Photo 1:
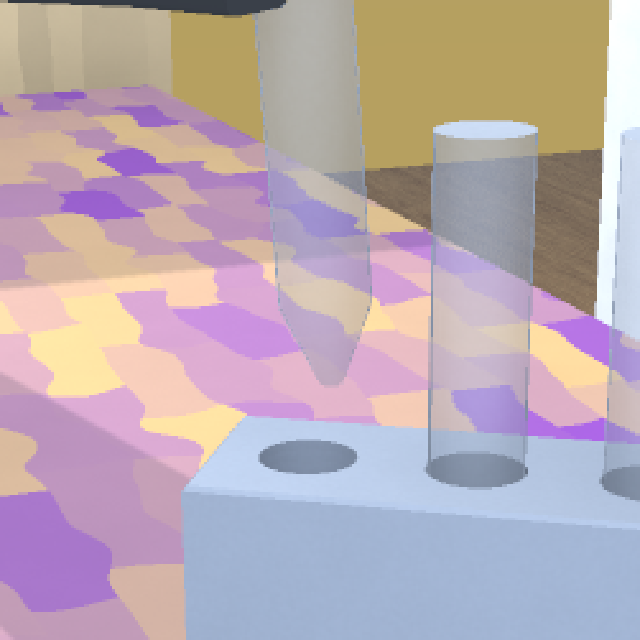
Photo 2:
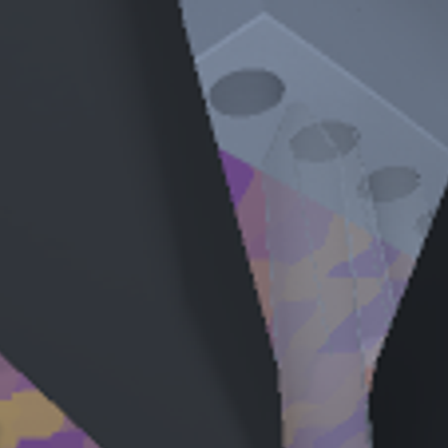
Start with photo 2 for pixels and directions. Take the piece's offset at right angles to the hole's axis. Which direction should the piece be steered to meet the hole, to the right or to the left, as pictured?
It should be steered to the left.

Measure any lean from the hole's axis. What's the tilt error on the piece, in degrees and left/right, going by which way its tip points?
5° right

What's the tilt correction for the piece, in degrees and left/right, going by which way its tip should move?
5° left

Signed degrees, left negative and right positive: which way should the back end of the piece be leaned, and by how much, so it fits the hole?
+5°

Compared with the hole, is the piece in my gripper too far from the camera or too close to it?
It's too close to the camera.
